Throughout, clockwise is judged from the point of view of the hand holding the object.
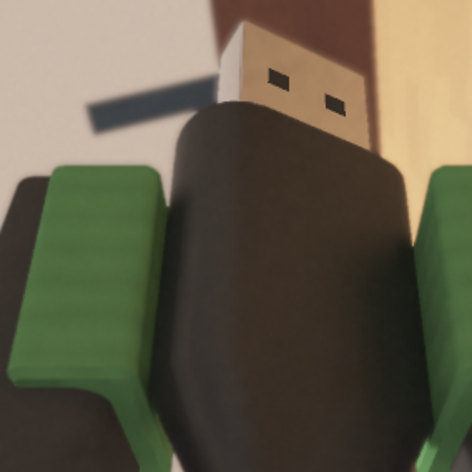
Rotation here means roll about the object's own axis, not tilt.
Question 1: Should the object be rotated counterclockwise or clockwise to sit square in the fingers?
counterclockwise
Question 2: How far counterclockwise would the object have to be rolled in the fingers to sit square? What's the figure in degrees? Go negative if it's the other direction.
29
